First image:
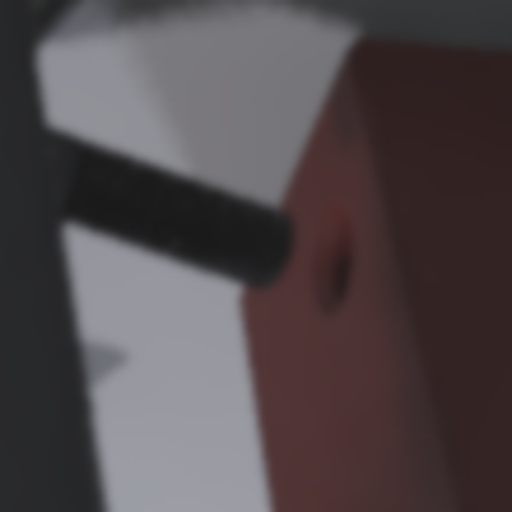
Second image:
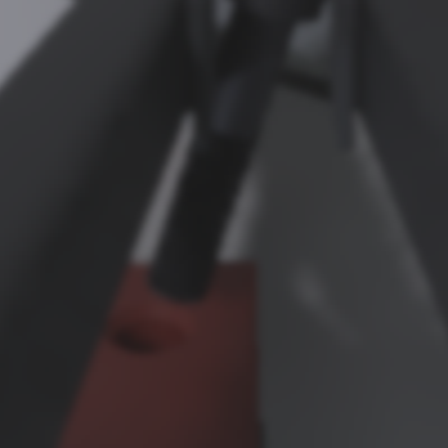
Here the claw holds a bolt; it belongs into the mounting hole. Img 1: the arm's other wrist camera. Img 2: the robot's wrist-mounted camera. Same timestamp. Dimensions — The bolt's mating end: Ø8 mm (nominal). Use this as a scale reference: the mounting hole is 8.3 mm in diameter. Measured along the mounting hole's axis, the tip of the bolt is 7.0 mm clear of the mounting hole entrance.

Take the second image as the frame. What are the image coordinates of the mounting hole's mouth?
(149, 327)
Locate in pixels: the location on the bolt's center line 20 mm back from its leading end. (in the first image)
(75, 181)
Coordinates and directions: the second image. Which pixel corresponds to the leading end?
(175, 287)
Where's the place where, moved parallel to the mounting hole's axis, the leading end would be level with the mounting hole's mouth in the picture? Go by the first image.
(349, 257)
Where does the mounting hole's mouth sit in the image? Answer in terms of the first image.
(332, 258)
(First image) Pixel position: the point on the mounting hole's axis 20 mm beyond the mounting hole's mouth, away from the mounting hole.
(120, 241)
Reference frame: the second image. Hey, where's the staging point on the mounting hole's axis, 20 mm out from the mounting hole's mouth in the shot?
(143, 177)
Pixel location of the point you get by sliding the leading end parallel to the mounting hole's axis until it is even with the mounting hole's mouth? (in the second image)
(177, 339)
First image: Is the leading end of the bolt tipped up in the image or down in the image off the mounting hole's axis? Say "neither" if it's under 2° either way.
down
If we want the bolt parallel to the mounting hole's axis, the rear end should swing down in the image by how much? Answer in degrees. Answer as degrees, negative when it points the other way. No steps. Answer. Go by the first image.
14
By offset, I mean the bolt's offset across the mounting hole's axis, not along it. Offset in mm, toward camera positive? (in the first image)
4.5 mm
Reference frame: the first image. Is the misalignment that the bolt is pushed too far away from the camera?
No
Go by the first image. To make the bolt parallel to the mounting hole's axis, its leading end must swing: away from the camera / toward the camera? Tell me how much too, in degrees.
toward, 12°
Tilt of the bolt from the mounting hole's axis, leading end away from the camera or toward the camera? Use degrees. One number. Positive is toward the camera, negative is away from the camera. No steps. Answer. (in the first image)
-12
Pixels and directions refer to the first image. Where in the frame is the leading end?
(273, 251)
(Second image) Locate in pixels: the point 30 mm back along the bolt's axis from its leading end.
(250, 57)
